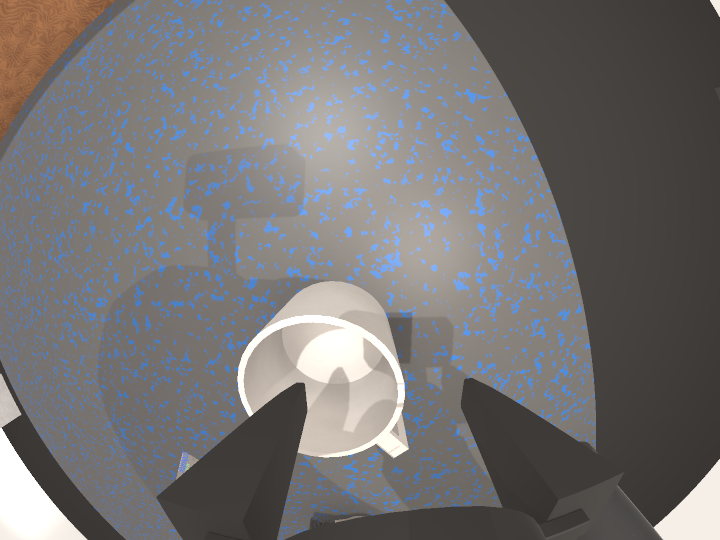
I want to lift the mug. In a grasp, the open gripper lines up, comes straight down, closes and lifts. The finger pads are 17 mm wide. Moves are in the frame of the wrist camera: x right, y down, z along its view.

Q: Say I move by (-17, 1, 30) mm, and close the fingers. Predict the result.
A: It's held firmly, and lifts cleanly.

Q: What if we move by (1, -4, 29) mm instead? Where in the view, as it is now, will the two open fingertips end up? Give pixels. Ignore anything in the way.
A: (316, 370) and (449, 367)

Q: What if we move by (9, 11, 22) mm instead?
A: (329, 399) and (463, 394)

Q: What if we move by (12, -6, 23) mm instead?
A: (334, 370) and (470, 365)

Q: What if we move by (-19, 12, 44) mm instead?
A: (289, 385) and (409, 385)

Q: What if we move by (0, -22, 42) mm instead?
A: (316, 336) and (442, 333)

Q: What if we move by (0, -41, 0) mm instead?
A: (303, 313) and (467, 310)

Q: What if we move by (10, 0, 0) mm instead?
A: (325, 397) and (480, 390)

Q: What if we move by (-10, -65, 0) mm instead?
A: (281, 262) and (447, 260)
